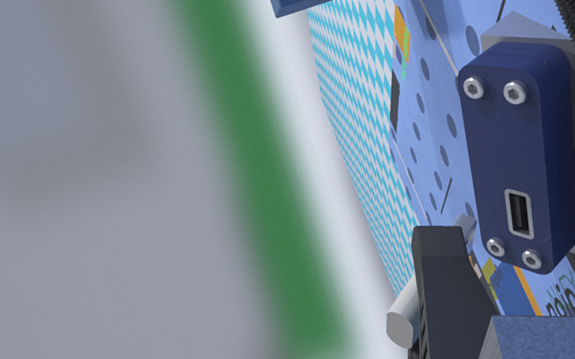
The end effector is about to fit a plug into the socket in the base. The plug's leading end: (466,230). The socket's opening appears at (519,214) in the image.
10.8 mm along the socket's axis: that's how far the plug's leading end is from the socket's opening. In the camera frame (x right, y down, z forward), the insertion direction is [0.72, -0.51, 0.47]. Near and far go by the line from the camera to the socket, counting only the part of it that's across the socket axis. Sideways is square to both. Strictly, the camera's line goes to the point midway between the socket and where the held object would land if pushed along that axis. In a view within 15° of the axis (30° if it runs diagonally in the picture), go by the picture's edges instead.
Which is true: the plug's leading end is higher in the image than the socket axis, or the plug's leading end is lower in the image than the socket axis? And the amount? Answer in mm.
Higher, 6 mm
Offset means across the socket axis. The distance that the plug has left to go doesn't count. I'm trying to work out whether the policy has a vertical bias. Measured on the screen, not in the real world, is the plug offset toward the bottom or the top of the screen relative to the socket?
Top
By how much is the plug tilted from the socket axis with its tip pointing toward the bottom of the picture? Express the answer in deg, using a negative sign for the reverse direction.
-9.3
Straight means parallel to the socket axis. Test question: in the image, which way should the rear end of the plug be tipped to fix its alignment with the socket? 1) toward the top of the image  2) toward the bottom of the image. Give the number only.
1
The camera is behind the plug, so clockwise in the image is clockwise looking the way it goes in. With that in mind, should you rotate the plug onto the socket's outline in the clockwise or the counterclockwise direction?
Rotate it in the counterclockwise direction.
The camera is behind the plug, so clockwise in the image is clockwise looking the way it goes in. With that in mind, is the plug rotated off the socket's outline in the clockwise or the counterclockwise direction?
It's rotated off in the clockwise direction.
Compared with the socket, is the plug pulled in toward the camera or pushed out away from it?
Pushed out
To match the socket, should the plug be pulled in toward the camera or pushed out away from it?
Pulled in
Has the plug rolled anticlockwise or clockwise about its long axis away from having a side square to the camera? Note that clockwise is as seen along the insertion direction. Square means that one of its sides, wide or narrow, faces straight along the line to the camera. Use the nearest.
Anticlockwise
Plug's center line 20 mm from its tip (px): (429,286)
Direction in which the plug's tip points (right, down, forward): [0.60, -0.62, 0.51]
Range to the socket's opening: 16.5 cm
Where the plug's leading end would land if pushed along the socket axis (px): (490,208)
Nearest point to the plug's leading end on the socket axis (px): (495,238)
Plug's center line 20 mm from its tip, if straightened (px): (418,276)
